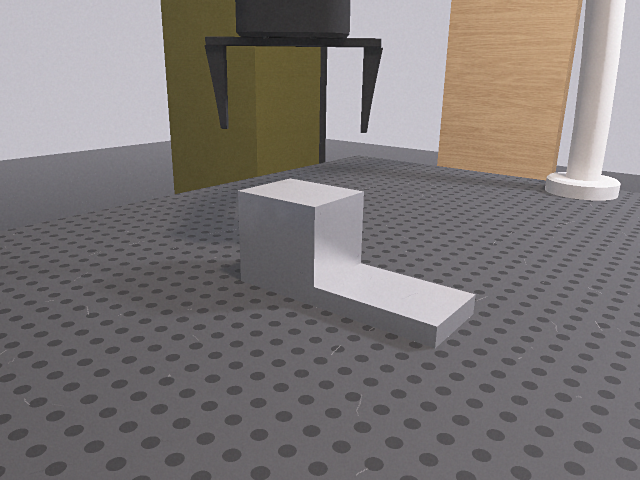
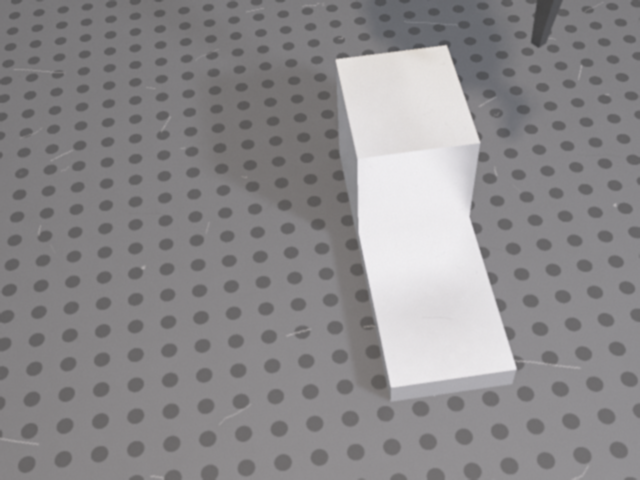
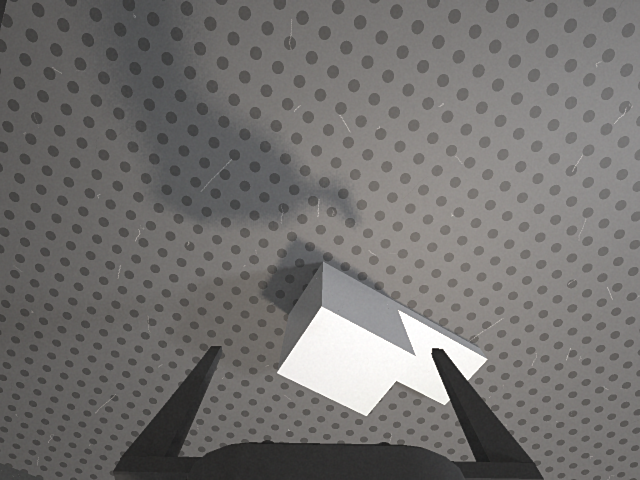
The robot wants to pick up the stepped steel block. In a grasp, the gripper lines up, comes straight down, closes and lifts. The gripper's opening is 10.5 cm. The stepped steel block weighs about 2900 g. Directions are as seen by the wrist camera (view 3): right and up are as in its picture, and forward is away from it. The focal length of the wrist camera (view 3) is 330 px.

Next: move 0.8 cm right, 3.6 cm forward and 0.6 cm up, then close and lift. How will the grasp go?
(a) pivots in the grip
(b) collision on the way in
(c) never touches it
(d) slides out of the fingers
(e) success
c

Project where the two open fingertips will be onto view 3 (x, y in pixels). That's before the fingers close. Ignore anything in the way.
(252, 320) and (424, 321)

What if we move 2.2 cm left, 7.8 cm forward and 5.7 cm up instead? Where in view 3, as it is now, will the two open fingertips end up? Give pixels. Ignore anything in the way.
(223, 237) and (365, 237)

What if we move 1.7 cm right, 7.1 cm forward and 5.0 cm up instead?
(274, 246) and (421, 247)
